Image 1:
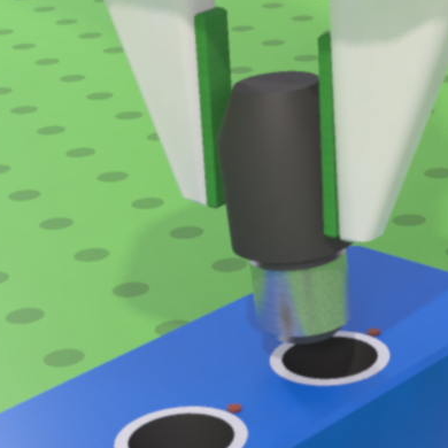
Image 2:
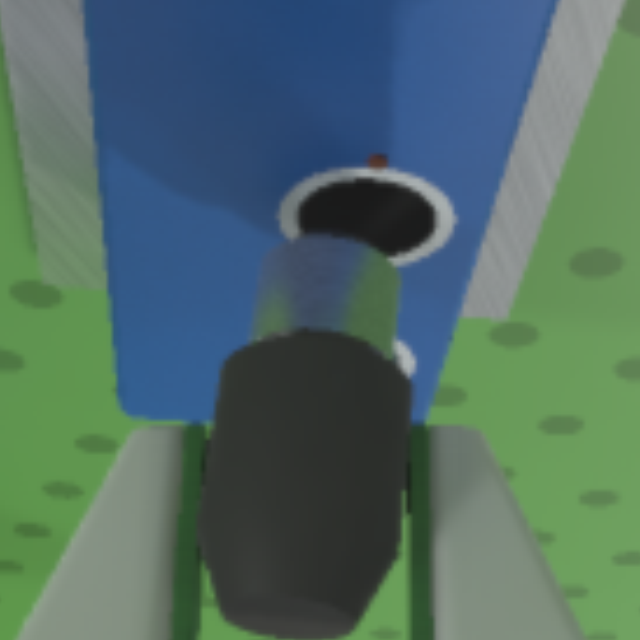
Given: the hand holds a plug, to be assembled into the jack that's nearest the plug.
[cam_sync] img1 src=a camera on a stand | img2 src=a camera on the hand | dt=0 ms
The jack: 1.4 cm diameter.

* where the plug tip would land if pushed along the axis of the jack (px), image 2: (333, 224)
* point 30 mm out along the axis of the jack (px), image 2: (358, 500)
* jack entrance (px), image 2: (366, 219)
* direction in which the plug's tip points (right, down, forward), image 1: [0.08, 0.92, 0.39]
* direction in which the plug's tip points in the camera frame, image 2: [0.09, -0.86, 0.49]
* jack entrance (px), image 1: (329, 357)
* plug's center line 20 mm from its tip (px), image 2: (309, 442)
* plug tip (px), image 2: (332, 258)
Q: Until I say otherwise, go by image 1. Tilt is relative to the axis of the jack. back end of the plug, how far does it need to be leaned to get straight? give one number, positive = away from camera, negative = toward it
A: -2°
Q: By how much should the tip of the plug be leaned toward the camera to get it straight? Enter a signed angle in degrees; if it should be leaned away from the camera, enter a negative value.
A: -2°
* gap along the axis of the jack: 4 mm
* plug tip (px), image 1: (306, 329)
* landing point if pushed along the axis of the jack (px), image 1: (308, 354)
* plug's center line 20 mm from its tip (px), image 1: (290, 199)
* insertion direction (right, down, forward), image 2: [0.02, -0.86, 0.50]
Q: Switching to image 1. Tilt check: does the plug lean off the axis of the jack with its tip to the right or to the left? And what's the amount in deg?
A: 3° right
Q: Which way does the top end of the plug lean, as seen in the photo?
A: Left
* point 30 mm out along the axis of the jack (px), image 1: (319, 161)
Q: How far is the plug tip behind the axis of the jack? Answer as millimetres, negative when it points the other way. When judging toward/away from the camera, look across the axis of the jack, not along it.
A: 1
